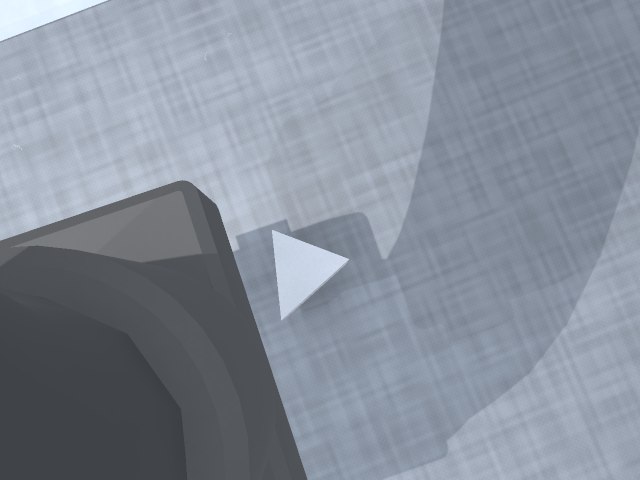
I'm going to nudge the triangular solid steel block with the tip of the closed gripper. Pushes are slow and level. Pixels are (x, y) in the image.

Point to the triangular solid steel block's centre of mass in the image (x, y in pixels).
(302, 271)
